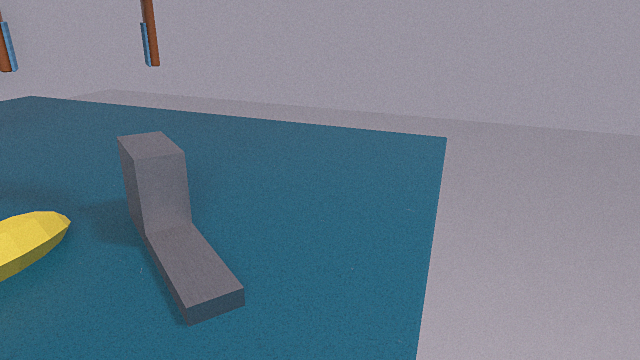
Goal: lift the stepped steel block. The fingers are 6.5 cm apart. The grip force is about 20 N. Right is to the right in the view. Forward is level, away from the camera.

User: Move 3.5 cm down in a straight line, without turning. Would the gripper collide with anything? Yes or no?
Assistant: No
